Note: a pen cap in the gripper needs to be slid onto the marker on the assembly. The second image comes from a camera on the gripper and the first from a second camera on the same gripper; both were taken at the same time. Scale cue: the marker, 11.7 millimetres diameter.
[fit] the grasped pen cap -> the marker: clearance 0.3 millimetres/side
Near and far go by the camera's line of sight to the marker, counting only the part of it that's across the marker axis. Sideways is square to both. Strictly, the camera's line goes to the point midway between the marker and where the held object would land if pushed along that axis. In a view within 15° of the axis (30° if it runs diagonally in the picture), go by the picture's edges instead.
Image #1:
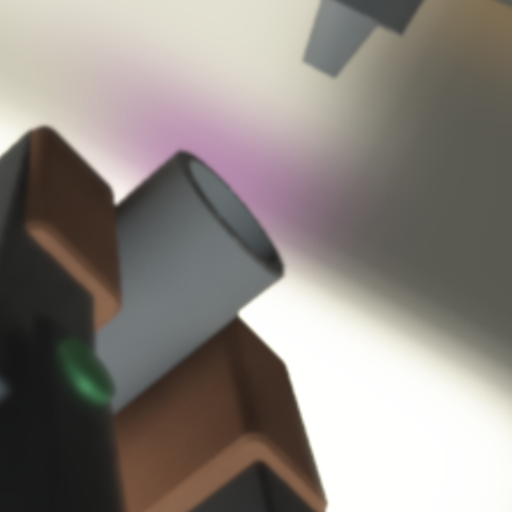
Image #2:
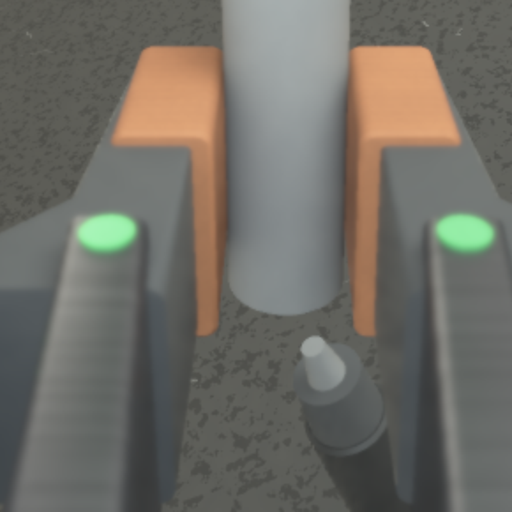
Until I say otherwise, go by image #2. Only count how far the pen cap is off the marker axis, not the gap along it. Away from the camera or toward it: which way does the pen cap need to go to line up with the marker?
away

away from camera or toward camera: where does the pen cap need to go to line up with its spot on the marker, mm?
away from camera, 1.6 mm

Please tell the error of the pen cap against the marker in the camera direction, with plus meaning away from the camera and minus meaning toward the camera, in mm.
-1.6 mm

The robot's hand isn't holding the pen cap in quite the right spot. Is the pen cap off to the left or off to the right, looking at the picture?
It's off to the right.

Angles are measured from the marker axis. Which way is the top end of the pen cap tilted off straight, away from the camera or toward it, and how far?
Away from the camera, 4 degrees

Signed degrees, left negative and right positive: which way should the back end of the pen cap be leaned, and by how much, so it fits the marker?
-22°

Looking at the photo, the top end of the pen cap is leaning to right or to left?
right

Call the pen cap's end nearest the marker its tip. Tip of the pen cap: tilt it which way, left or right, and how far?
22° to the right
